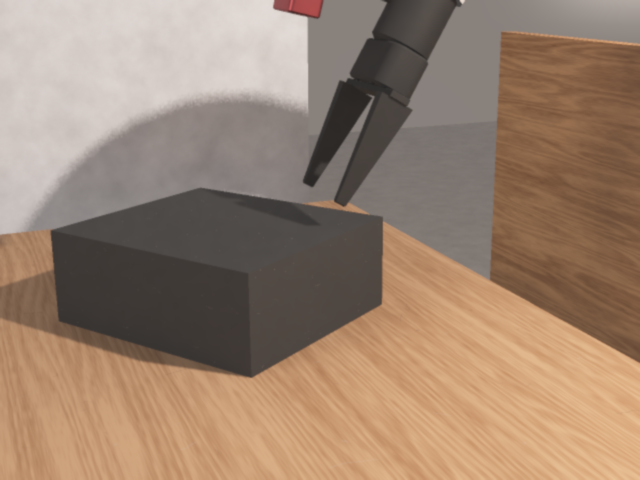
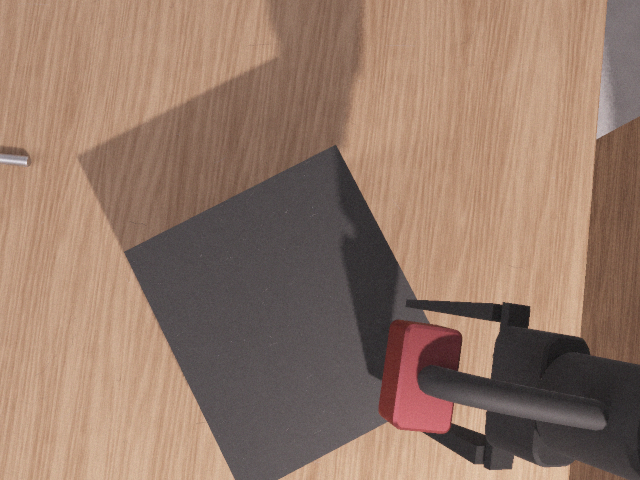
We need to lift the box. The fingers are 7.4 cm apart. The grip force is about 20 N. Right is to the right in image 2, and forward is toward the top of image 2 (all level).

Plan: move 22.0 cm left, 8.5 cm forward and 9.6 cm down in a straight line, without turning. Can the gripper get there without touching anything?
No
